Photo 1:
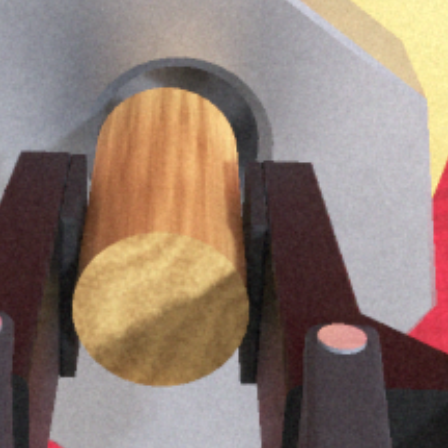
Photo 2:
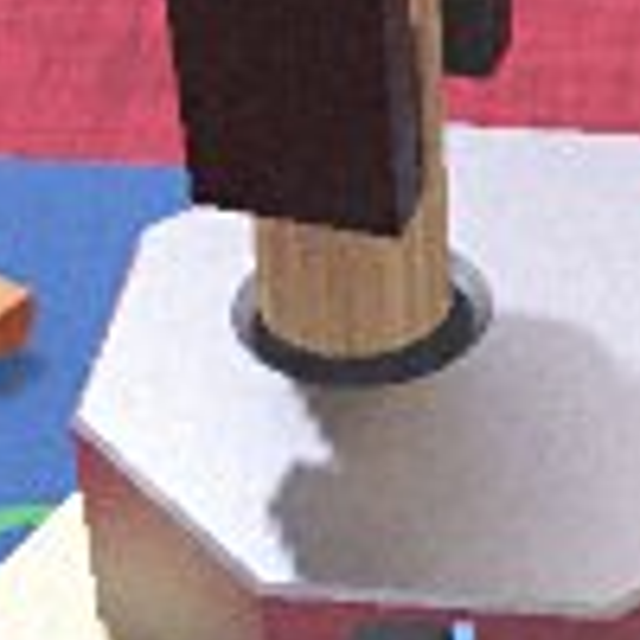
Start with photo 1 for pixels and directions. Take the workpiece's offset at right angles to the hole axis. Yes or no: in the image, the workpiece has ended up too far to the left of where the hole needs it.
Yes
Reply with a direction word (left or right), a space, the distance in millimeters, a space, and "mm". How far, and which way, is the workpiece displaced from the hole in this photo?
left 2 mm
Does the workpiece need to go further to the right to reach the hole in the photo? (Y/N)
Y
